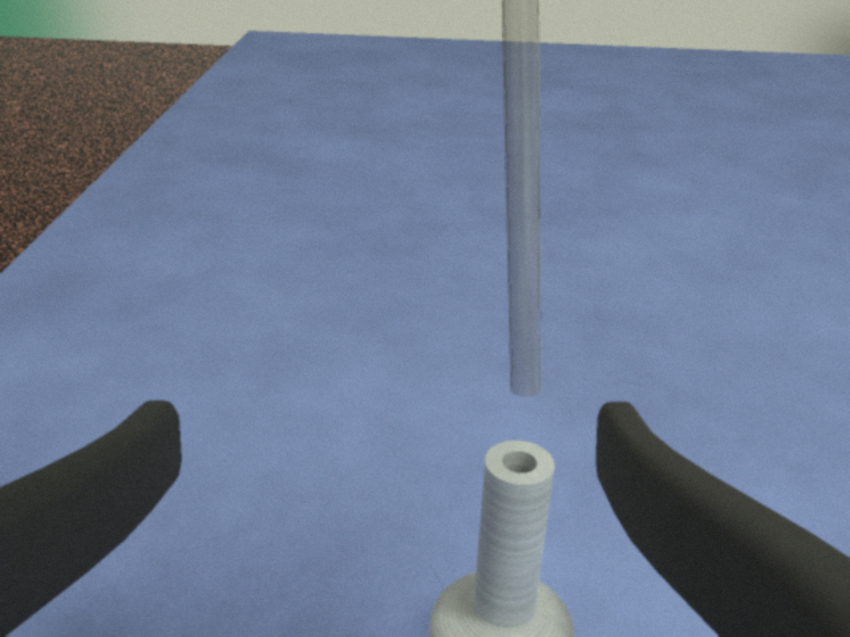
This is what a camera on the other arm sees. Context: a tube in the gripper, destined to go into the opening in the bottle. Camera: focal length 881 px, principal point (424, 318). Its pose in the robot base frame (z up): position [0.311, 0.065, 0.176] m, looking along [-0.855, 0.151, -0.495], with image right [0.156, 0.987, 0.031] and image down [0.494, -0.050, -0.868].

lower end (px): (525, 389)
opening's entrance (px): (519, 461)
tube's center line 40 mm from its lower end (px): (521, 74)
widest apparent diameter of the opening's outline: 35 px
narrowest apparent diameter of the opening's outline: 22 px
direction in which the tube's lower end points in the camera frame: [0.06, 0.92, 0.38]
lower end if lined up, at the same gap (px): (532, 338)
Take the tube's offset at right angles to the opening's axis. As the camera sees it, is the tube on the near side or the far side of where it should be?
the near side
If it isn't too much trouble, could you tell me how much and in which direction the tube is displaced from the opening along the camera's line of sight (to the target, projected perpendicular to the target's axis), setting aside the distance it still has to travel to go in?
13.1 mm toward the camera
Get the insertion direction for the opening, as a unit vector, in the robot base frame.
[0.00, 0.00, -1.00]
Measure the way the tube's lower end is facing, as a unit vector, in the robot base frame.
[0.14, 0.07, -0.99]
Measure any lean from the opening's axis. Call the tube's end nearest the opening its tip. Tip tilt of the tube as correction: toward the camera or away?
As correction, the tip should be tilted 6° away from the camera.
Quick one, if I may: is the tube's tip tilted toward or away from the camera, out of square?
Toward
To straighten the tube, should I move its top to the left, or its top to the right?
Top to the right
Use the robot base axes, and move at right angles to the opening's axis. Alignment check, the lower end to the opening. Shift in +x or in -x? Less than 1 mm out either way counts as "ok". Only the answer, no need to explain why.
-x
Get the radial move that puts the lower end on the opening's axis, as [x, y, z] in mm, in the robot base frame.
[-12.4, 4.3, 0.0]
